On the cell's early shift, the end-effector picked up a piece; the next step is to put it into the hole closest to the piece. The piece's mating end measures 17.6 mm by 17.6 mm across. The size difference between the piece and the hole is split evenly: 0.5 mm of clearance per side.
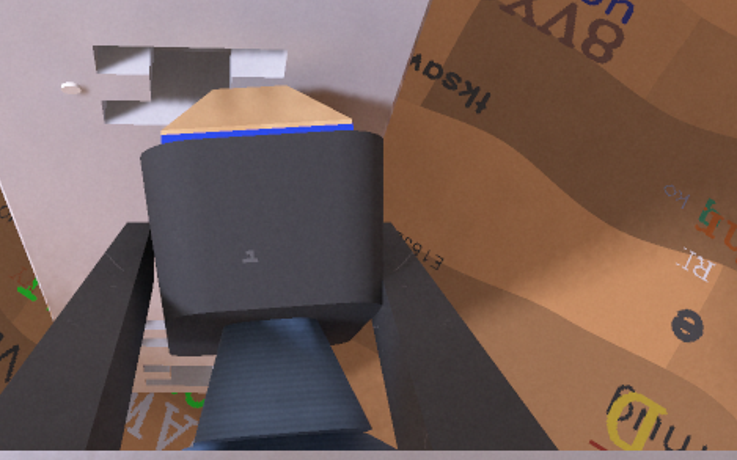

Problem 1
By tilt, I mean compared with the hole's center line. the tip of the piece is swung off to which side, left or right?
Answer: left

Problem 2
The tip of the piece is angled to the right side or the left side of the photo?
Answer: It is angled to the left side.

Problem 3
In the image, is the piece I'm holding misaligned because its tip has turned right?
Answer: No

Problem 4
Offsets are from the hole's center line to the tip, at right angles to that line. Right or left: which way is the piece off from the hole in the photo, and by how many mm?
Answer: Right, 5.8 mm

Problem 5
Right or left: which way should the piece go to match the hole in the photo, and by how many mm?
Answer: Left, 5.8 mm

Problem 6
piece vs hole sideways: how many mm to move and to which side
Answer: 5.8 mm, left

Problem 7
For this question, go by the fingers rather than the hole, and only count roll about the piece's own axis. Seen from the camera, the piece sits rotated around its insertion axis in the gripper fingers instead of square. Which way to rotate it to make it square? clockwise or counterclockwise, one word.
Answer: counterclockwise

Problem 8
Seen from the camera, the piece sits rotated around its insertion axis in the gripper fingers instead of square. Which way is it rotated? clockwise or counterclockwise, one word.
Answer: clockwise

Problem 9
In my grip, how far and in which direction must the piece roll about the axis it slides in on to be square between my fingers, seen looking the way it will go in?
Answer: 3° counterclockwise

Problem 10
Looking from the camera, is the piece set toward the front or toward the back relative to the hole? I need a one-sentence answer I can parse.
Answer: It is set toward the front.

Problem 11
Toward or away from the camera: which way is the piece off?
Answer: Toward the camera

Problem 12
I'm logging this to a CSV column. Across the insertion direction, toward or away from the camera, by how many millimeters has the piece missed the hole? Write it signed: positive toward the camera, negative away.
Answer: 1.7

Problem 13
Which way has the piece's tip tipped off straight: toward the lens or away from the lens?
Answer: Toward the lens, by 7°.
